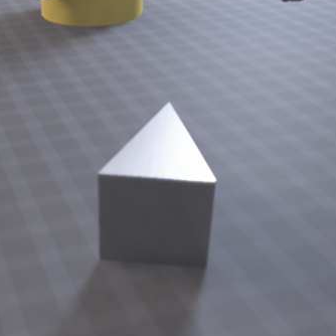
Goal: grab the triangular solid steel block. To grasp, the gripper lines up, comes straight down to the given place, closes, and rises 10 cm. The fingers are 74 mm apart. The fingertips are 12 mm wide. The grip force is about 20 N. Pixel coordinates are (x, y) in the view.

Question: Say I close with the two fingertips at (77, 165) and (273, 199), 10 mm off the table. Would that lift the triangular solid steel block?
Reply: Yes
